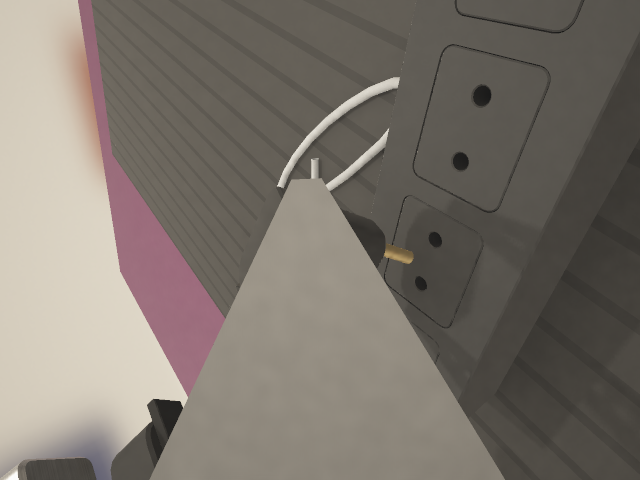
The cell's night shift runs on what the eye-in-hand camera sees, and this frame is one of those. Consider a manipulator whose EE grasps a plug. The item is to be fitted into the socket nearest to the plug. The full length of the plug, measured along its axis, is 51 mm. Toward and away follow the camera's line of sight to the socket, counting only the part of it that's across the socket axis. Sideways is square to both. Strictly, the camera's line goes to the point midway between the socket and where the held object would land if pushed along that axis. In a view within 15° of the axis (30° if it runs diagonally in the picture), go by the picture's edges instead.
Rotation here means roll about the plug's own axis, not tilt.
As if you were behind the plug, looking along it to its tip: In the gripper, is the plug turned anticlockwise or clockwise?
Anticlockwise
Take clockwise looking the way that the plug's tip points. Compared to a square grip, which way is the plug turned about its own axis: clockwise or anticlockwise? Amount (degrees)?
Anticlockwise, 11 degrees
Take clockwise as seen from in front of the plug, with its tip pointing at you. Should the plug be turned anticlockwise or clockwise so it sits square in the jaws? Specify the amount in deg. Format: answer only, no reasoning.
Anticlockwise, 11 degrees
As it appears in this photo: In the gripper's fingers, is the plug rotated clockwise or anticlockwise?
Anticlockwise
